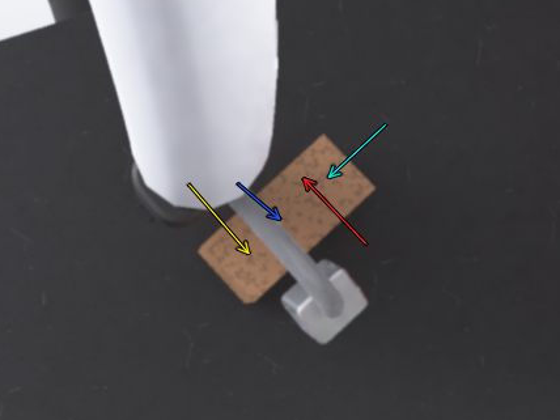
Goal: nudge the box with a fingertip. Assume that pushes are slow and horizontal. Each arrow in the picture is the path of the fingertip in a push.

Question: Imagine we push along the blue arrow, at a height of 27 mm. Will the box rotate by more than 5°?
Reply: No.
